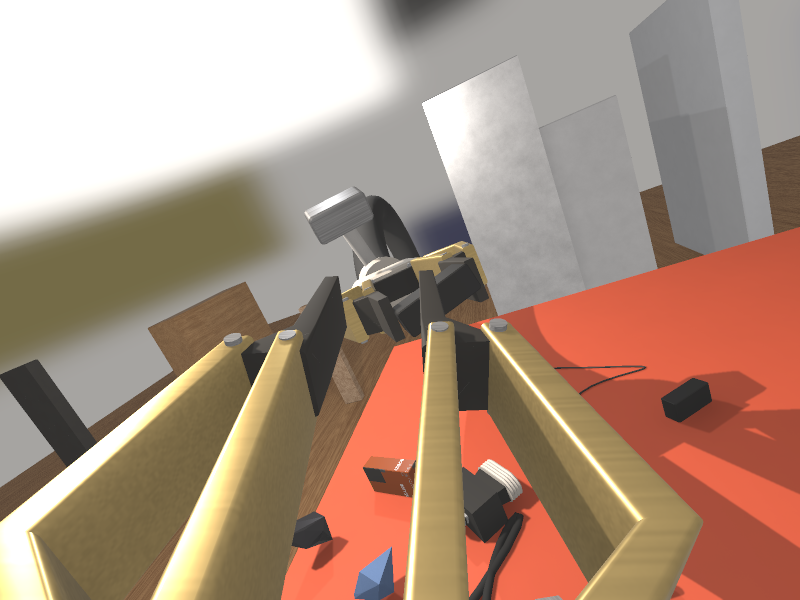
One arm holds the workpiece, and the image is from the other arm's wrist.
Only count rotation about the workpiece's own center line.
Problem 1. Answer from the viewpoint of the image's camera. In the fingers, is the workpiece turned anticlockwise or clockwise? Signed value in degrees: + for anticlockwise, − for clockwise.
12

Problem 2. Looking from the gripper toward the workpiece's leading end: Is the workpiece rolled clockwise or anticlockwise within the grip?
clockwise

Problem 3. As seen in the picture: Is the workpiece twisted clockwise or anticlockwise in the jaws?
anticlockwise
